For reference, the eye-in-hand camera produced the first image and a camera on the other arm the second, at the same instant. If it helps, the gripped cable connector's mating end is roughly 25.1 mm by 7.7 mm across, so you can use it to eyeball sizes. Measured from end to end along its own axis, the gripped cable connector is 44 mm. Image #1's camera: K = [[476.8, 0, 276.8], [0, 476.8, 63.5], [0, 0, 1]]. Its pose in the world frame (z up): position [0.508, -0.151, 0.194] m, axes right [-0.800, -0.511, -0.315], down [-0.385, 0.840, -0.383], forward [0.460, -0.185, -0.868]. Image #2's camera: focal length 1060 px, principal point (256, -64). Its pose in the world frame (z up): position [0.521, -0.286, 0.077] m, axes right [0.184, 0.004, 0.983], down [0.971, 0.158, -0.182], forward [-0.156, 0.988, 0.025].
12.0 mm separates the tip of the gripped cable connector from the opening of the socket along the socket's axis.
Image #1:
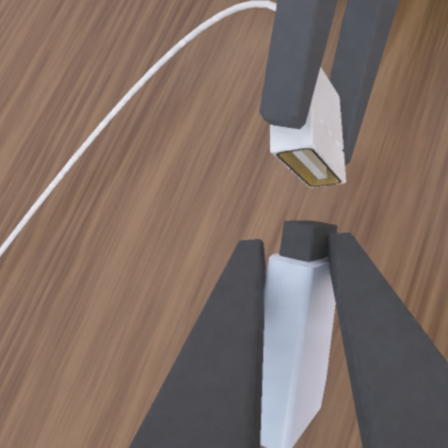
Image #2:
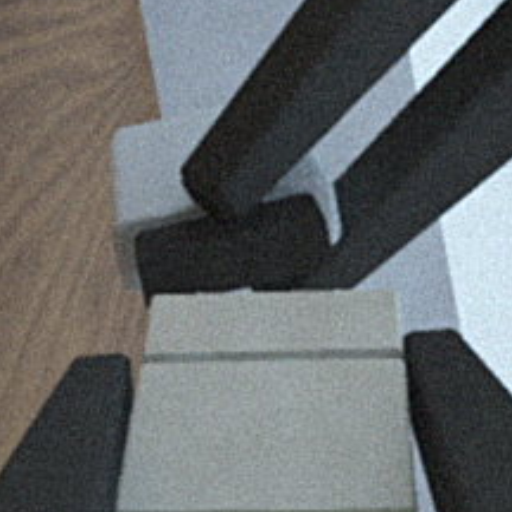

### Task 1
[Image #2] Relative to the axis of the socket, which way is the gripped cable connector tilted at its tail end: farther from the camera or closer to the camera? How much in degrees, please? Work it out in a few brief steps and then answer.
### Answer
Tip at (237, 263)
10 mm back along its center line: (226, 228)
If it were straight, that would be at (241, 210)
The difference has a component of 16.4 px farther from the camera
At about 5.54 px/mm, that's 16.4 / 5.54 = 3.0 mm
Its tail end leans asin(3.0 / 10) = 17° that way, so its tip points closer to the camera
Answer: 17 degrees farther
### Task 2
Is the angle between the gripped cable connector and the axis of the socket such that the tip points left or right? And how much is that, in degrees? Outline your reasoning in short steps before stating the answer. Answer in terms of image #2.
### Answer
Tip at (237, 263)
10 mm back along its center line: (226, 228)
If it were straight, that would be at (241, 210)
The difference has a component of 13.7 px left
At about 7.28 px/mm, that's 13.7 / 7.28 = 1.9 mm
Its tail end leans asin(1.9 / 10) = 11° that way, so its tip points right
Answer: 11 degrees right
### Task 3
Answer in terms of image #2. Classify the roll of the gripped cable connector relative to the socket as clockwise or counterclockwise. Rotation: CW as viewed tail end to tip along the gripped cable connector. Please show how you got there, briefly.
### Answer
Across its tip, its midline runs from (140, 286) to (331, 240)
Matched to the socket, that would run from (139, 280) to (331, 247)
So it's rolled about 4° clockwise
Answer: Clockwise
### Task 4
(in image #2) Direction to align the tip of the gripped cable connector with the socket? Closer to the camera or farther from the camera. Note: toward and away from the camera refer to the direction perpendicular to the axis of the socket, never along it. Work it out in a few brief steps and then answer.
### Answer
Image #2: tip at (237, 263), socket at (276, 324)
Image #1: tip at (312, 223), socket at (310, 169)
Let g be the gap along the axis, d the offset away from image #2's camera, and s the offset to the right in image #2
s ≈ -5.4 mm
In image #2 it looks 7.1 mm out along the axis: 0.74 g - 0.68 d - 0.02 s = 7.1
In image #1 it looks 13.3 mm out along the axis: 0.94 g + 0.15 d - 0.32 s = 13.3
Solving: g = 11.9 mm, d = 2.7 mm
Answer: Closer
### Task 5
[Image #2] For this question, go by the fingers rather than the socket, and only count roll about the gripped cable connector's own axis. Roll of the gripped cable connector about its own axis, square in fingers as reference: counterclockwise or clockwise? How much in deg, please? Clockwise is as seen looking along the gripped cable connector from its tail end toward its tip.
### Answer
18 degrees counterclockwise
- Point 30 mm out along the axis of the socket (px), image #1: (316, 298)
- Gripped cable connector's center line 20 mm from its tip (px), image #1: (301, 308)
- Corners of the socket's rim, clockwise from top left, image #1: (277, 153), (309, 148), (340, 182), (312, 186)
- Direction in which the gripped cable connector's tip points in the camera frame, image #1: [0.16, -0.95, 0.25]
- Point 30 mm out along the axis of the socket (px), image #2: (283, 160)
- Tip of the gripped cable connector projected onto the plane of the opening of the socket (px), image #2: (230, 337)
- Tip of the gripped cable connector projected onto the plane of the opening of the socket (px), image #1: (311, 177)
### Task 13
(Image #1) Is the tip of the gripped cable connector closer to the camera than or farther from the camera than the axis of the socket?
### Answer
Farther
